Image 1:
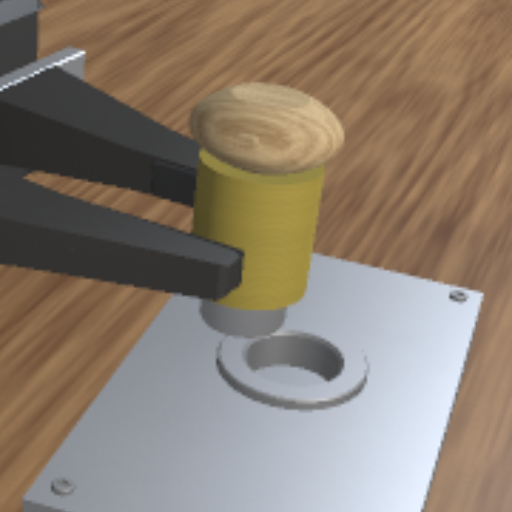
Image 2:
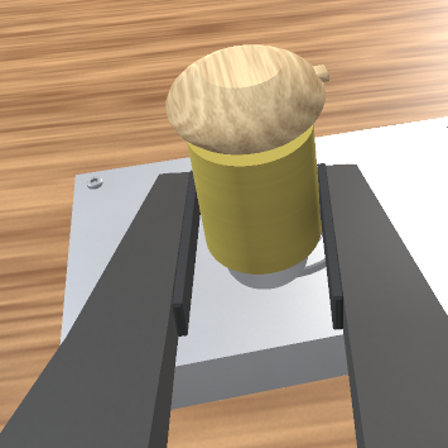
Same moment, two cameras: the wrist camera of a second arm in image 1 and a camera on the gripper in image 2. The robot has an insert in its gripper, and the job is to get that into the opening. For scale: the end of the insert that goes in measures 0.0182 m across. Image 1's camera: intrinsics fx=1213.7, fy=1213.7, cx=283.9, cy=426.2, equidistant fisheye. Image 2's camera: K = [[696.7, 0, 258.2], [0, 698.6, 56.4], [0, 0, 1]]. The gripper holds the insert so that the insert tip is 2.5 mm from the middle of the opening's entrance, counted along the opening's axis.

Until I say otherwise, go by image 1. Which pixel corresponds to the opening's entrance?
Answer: [293, 357]
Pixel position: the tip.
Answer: [241, 317]
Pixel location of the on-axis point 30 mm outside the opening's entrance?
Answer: [311, 227]
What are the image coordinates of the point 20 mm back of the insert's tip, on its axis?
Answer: [252, 232]
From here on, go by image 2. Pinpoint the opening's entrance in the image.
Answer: [284, 221]
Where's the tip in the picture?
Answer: [267, 258]
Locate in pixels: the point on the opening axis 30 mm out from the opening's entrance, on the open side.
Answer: [278, 118]
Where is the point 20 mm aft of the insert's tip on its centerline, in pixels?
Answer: [257, 188]
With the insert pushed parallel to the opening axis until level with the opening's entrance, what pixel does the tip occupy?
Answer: [268, 266]
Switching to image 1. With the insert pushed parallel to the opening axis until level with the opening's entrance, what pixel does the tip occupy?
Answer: [240, 327]
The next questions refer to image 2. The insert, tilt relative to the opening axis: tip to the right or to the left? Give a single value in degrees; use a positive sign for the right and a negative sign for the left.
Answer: 2
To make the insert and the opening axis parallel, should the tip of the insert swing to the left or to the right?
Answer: left
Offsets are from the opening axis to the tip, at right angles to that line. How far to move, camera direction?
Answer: 14.2 mm away from the camera.
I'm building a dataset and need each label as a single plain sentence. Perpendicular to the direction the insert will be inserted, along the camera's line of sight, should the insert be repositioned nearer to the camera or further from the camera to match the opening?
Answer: It should be repositioned further from the camera.
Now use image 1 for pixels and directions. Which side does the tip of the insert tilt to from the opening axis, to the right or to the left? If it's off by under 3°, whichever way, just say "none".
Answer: none
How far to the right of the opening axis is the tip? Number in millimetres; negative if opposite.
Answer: -11.7
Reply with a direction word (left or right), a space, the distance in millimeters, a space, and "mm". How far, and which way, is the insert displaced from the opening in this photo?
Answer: left 11.7 mm
